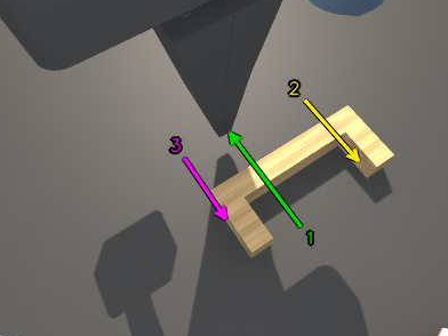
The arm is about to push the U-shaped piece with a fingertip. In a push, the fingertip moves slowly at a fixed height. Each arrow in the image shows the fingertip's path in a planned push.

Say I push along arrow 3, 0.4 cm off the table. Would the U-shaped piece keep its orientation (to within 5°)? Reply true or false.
false

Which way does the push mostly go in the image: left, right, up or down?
down
